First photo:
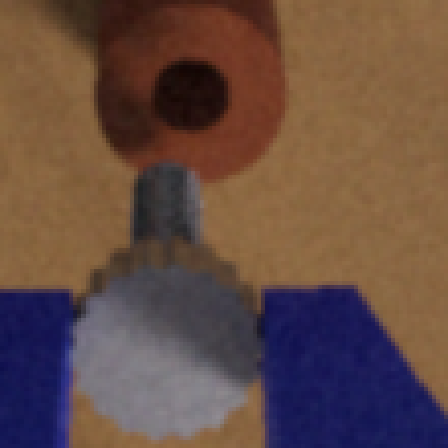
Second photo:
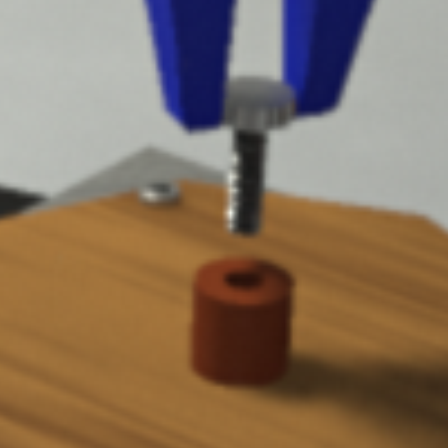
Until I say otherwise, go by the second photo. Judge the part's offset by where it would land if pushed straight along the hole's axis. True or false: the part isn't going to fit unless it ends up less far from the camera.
True
